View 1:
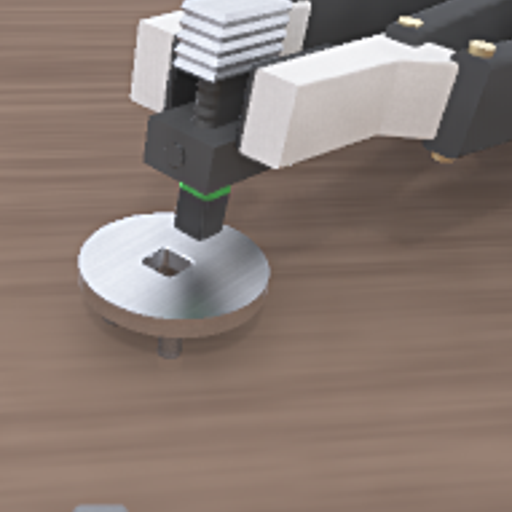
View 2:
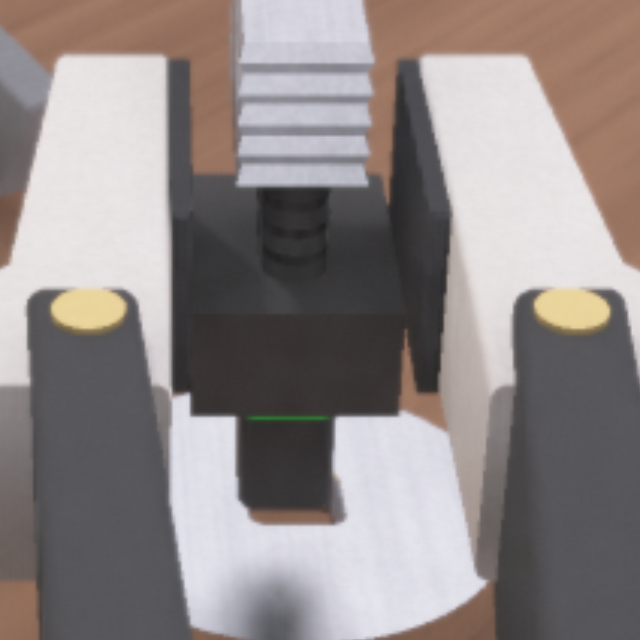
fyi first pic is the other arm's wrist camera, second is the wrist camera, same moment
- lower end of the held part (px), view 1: [197, 229]
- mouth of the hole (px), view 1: [167, 262]
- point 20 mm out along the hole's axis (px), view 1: [175, 174]
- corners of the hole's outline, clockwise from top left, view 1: [139, 261], [165, 246], [195, 262], [169, 278]
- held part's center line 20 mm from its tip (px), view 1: [214, 137]
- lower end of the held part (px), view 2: [282, 481]
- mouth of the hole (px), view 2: [294, 496]
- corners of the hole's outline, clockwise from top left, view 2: [244, 470], [336, 470], [345, 524], [250, 523]
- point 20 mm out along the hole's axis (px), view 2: [307, 297]
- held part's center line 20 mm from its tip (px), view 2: [289, 279]
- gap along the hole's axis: 6.0 mm
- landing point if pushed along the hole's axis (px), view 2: [279, 540]
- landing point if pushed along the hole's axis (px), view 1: [194, 253]
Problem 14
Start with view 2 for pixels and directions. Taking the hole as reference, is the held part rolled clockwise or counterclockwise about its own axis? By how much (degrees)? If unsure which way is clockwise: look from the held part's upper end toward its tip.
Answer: 2° clockwise
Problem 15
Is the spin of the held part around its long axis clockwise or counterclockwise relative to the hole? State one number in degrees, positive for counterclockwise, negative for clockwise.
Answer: -2
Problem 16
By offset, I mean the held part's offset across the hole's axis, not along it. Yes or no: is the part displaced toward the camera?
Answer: Yes
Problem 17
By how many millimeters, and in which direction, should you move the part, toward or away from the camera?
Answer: 6.7 mm away from the camera
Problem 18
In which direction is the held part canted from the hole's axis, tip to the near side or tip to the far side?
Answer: far side
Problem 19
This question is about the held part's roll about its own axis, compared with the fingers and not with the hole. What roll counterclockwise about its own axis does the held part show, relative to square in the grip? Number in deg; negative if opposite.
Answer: 0
